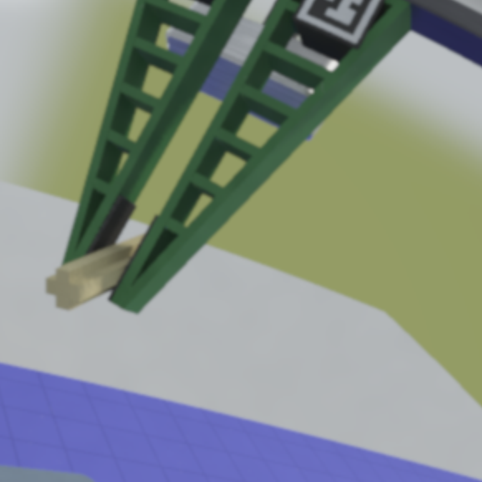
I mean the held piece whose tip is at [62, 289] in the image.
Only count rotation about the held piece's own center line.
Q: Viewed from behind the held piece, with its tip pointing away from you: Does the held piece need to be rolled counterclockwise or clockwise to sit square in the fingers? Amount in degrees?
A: 18° counterclockwise

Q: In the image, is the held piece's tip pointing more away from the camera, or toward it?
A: Toward
